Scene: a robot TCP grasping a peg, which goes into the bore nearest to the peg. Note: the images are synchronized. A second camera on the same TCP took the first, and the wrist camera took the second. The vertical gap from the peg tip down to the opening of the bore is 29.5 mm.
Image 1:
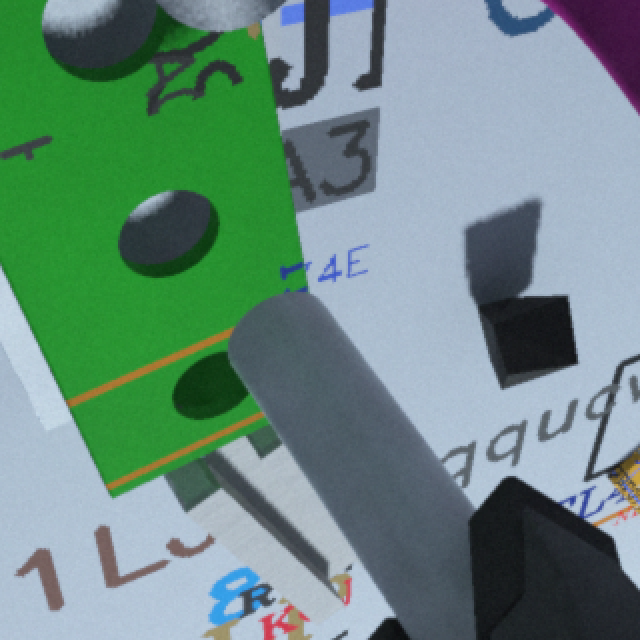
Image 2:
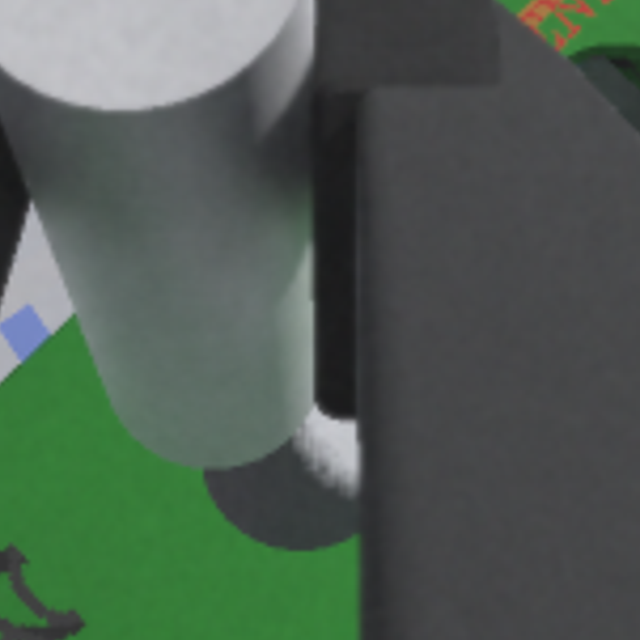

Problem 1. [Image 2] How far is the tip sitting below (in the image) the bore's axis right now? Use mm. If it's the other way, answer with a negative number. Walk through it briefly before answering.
Tip at [213, 357], bore at [301, 447]
Gap along the axis ≈ 29.5 mm
Pushed straight in, it lands at [237, 444]
Its miss has a component of 2.6 px up in the image
Scale that way ≈ 13.09 px/mm
Offset = 2.6 / 13.09 = 0.2 mm
So: -0.2
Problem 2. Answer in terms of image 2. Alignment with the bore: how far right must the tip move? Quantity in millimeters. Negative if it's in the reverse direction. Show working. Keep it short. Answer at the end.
Tip at [213, 357], bore at [301, 447]
Gap along the axis ≈ 29.5 mm
Pushed straight in, it lands at [237, 444]
Its miss has a component of 64.5 px left
Scale that way ≈ 13.12 px/mm
Offset = 64.5 / 13.12 = 4.9 mm
So: 4.9
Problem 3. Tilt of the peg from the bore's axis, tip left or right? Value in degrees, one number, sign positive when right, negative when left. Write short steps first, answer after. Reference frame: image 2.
Tip at [213, 357]
50 mm back along its center line: [166, 127]
If it were straight, that would be at [151, 127]
The difference has a component of 14.8 px right
At about 20.46 px/mm, that's 14.8 / 20.46 = 0.7 mm
Its rear end leans asin(0.7 / 50) = 1° that way, so its tip points left
So: -1
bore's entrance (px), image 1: [170, 235]
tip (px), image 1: [278, 335]
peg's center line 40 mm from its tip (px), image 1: [431, 553]
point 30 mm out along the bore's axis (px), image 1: [260, 365]
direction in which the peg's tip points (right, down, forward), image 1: [-0.54, -0.68, 0.49]
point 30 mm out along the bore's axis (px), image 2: [287, 358]
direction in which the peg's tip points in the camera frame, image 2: [0.00, 0.36, 0.93]
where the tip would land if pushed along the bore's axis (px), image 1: [187, 208]
